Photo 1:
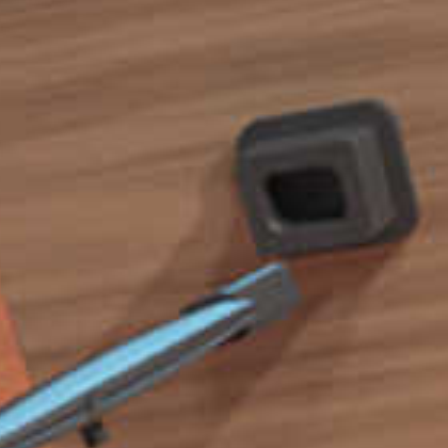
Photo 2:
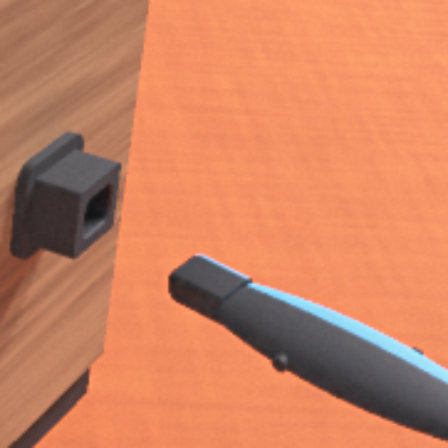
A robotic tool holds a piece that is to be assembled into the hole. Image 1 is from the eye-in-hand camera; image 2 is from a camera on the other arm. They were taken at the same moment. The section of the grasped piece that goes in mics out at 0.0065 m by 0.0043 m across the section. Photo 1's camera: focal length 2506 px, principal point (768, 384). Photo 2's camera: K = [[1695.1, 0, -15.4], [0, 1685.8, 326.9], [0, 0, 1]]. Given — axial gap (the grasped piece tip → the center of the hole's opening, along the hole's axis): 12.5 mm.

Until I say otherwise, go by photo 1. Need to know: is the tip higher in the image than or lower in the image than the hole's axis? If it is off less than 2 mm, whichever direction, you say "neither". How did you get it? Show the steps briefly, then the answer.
Tip at (271, 291), hole at (303, 199)
Gap along the axis ≈ 12.5 mm
Pushed straight in, it lands at (317, 251)
Its miss has a component of 51.9 px toward the bottom of the picture
Scale that way ≈ 10.54 px/mm
Offset = 51.9 / 10.54 = 4.9 mm
Final answer: lower

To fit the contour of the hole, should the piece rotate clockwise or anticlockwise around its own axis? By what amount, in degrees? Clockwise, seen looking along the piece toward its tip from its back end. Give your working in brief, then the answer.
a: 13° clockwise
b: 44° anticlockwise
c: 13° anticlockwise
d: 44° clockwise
Across its tip, its midline runs from (262, 271) to (280, 310)
Matched to the hole, that would run from (266, 271) to (277, 311)
So it's rolled about 13° anticlockwise
Final answer: a

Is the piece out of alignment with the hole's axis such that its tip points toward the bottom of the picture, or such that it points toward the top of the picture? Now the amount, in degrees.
up, 3°

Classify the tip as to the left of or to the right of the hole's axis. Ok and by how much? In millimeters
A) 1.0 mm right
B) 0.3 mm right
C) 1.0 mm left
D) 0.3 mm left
A

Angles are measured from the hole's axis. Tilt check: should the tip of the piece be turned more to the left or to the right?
left

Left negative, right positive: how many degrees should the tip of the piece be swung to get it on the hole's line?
-16°
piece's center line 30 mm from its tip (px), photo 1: (46, 413)
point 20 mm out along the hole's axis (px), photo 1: (226, 260)
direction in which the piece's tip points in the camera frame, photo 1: [0.41, -0.35, 0.84]
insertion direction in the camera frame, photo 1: [0.15, -0.32, 0.93]
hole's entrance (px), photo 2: (97, 211)
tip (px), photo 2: (182, 274)
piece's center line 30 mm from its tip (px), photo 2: (383, 377)
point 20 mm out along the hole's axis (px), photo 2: (244, 257)
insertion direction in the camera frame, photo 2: [-0.87, -0.31, 0.39]
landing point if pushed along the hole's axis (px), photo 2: (93, 245)
